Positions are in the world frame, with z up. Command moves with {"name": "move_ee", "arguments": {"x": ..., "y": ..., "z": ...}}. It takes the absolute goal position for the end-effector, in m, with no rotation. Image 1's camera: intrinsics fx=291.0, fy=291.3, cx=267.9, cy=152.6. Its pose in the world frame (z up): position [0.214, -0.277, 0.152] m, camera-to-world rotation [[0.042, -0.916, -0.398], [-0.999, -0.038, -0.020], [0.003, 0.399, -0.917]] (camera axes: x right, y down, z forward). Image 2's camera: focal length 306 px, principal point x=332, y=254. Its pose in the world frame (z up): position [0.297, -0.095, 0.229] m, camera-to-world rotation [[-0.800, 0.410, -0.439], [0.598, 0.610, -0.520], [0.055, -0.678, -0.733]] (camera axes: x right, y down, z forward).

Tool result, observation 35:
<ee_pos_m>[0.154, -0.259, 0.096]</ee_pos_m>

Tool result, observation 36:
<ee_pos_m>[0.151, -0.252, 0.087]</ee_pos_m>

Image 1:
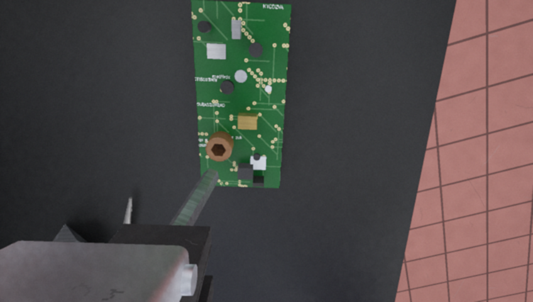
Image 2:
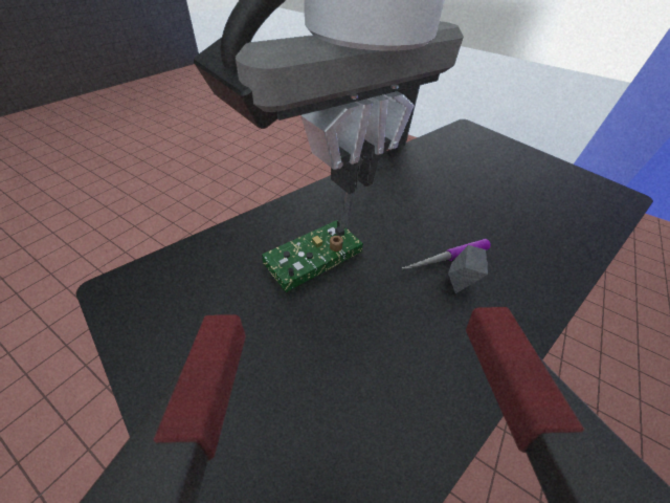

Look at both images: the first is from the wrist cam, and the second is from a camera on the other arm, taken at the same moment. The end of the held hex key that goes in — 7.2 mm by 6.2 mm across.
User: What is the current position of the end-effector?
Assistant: [0.151, -0.252, 0.087]
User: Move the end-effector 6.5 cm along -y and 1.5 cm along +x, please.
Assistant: {"name": "move_ee", "arguments": {"x": 0.166, "y": -0.317, "z": 0.087}}
